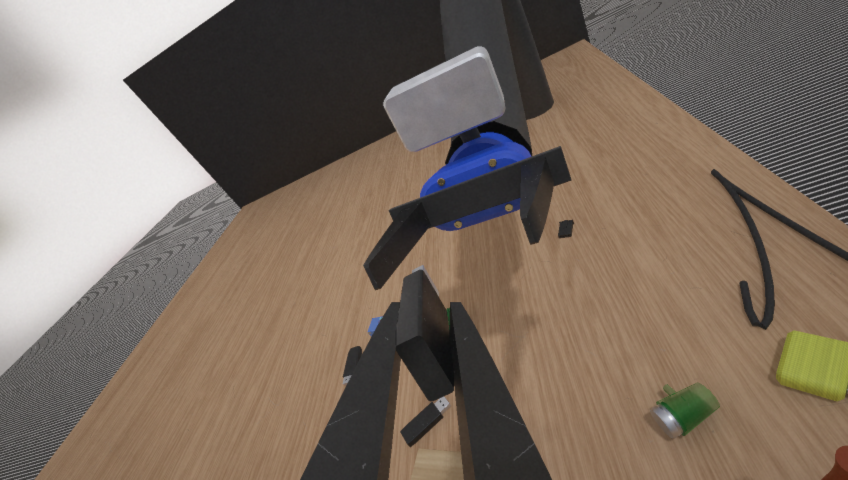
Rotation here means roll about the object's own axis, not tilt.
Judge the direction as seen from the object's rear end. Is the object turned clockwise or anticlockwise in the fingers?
Anticlockwise

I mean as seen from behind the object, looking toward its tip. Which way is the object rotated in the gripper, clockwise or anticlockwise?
Anticlockwise

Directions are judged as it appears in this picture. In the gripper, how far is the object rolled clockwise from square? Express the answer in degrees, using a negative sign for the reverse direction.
-28

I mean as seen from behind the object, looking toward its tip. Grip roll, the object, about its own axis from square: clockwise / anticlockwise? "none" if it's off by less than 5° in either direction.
Anticlockwise
